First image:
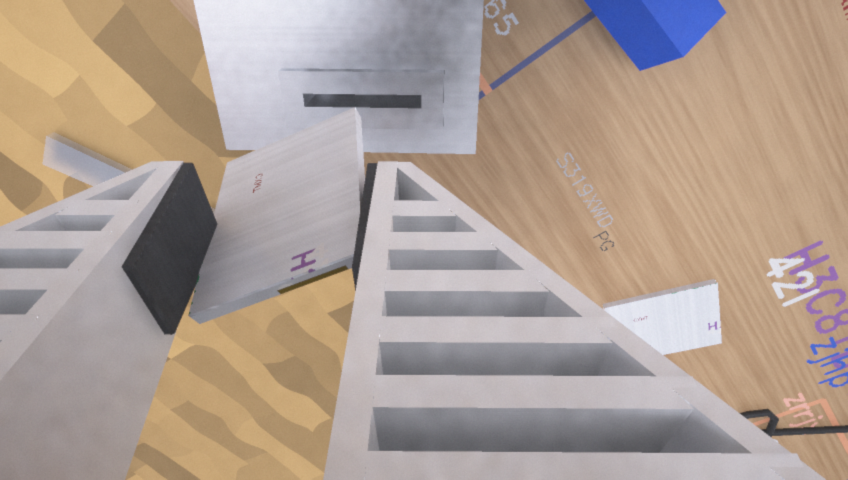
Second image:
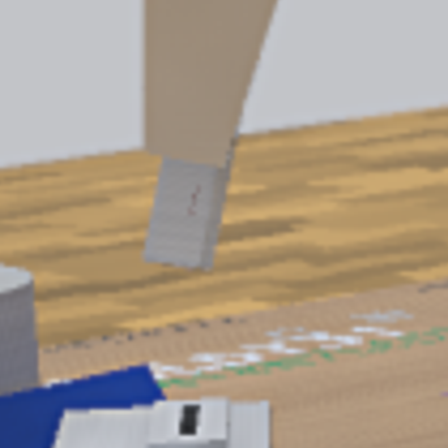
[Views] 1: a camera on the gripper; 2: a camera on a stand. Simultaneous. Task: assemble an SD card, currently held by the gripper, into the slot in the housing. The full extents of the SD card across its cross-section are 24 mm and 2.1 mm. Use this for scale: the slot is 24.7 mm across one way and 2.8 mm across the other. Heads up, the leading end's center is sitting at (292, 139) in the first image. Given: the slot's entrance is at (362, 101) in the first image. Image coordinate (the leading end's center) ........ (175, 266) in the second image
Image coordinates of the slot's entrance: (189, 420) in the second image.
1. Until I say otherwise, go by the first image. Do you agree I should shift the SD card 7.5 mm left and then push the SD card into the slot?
Not yet. That move goes the wrong way. Tilt the SD card's tail end 10 deg left and 14 deg toward the top of the picture, pivoting on its leading end. Turn it 22 deg clockwise, as seen from its tail end. Shift the SD card 7.5 mm right. Then push it straight in.

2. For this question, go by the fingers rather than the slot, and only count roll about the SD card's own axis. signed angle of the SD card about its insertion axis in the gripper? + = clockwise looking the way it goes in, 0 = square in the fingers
-22°

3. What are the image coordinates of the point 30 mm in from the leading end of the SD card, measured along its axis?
(278, 277)

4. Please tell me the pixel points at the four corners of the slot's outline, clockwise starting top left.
(302, 93), (421, 95), (421, 108), (304, 106)

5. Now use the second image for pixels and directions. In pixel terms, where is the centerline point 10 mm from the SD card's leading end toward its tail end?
(189, 199)

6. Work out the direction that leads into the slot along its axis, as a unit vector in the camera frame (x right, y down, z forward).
[0.05, 0.97, 0.22]

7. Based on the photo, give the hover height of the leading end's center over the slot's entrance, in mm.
24.7 mm

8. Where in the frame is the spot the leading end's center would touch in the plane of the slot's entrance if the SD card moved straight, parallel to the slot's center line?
(185, 429)

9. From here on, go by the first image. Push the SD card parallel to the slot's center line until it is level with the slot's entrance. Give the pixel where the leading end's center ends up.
(326, 98)

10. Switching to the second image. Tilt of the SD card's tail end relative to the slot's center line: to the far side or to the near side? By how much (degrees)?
Far side, 10 deg

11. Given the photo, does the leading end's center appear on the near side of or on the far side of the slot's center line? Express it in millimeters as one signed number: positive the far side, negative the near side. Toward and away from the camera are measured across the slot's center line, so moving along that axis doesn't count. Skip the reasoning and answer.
-7.5
